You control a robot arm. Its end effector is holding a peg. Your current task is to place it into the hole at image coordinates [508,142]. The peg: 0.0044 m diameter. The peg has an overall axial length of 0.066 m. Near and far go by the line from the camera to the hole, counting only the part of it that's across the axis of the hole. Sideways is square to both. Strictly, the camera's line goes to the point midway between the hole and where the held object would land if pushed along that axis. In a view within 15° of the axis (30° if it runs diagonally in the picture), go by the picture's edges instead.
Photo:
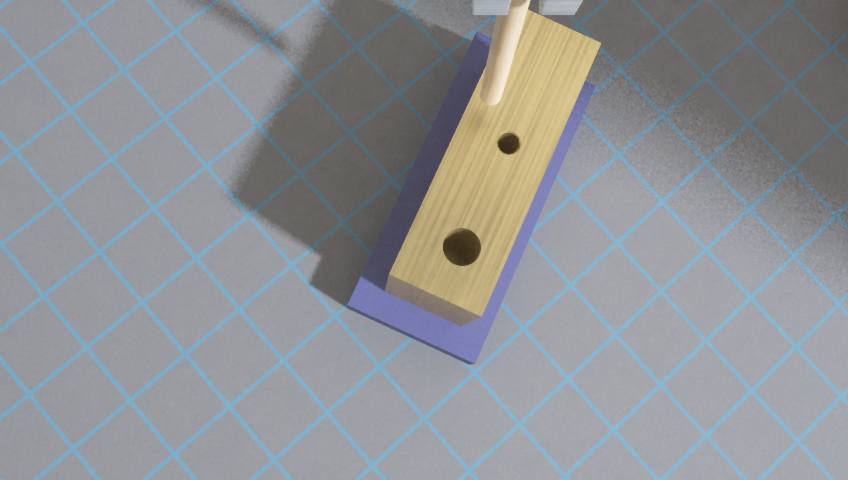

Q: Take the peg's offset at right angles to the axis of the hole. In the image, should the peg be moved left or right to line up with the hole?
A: Right
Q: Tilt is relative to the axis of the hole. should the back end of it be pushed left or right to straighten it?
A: right
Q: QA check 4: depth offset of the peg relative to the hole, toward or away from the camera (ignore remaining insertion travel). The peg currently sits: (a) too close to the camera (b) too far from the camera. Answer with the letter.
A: b
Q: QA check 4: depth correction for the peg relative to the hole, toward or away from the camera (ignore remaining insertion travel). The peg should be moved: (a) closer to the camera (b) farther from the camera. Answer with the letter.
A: a
